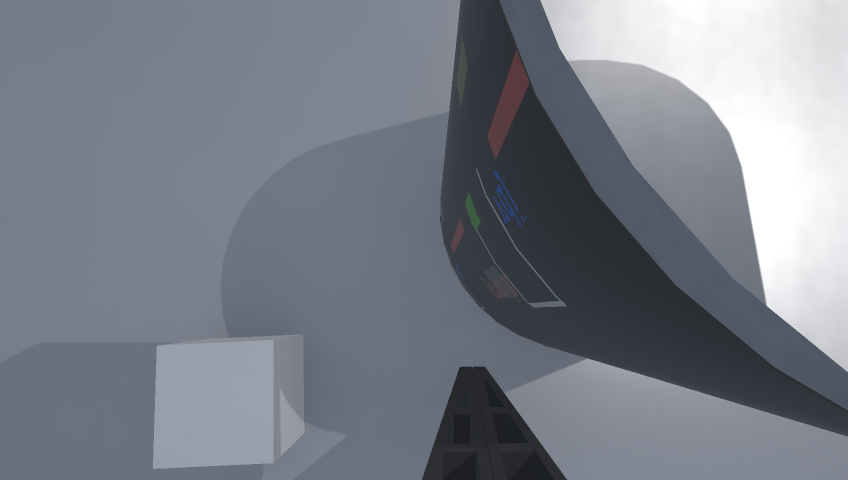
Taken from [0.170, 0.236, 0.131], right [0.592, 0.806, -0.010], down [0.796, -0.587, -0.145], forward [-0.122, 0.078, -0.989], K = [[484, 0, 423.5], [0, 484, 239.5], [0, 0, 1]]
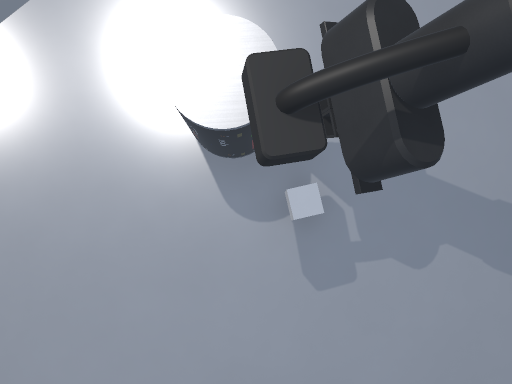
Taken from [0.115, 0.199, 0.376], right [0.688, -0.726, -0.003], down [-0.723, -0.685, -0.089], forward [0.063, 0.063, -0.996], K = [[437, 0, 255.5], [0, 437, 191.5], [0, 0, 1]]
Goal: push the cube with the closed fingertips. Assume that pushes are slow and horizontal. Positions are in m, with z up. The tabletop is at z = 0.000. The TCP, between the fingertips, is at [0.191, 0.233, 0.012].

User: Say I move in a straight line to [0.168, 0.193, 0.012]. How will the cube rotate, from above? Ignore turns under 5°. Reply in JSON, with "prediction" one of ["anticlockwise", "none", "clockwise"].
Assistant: {"prediction": "clockwise"}
